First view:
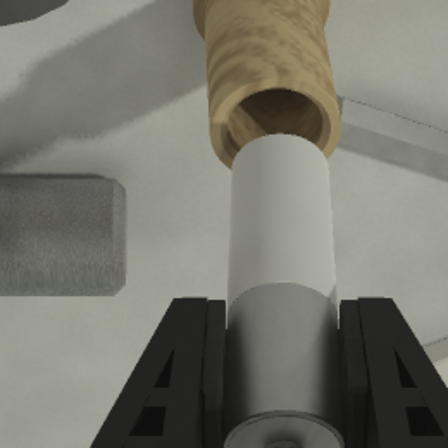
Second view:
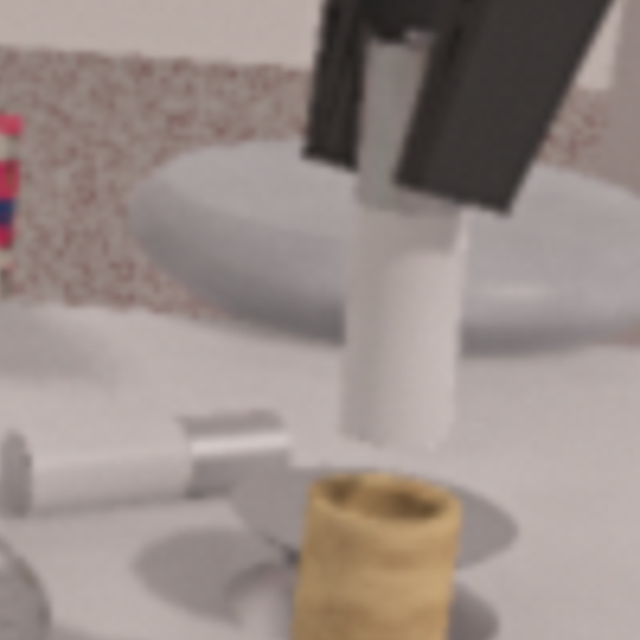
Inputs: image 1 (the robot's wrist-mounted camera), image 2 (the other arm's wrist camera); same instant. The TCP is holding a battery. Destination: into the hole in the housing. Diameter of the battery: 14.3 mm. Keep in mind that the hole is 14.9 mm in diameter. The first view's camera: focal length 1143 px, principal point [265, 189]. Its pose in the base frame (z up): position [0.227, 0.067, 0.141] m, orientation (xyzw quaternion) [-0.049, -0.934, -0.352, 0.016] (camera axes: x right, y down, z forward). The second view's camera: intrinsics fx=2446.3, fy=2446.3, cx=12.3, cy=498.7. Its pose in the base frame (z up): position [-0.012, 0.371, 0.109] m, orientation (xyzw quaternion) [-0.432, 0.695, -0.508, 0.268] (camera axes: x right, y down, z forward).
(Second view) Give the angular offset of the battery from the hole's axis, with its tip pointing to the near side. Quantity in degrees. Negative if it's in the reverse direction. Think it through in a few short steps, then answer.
If it were straight, the battery would be seen about 72° from end-on
It's seen about 76° from end-on
Its rear end leans 76 - 72 = 4° to the far side, so its tip points to the near side
Answer: 4

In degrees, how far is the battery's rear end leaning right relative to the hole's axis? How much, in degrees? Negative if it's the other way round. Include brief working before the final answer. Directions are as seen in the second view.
Tip at [392, 433]
50 mm back along its center line: [426, 43]
If it were straight, that would be at [440, 47]
The difference has a component of 15.0 px left
At about 8.2 px/mm, that's 15.0 / 8.2 = 1.8 mm
Its rear end leans asin(1.8 / 50) = 2° that way, so its tip points right
Answer: -2
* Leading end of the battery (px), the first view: [280, 170]
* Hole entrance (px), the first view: [275, 131]
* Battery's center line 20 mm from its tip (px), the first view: [281, 266]
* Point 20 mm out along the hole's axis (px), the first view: [286, 220]
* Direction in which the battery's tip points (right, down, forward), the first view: [0.00, -0.66, 0.75]
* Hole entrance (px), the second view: [384, 499]
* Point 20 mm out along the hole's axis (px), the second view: [402, 352]
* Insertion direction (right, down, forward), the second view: [-0.07, 0.94, 0.34]
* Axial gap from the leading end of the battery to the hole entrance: 9.1 mm
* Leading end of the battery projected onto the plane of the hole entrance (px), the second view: [384, 499]
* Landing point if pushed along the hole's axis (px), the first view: [275, 131]
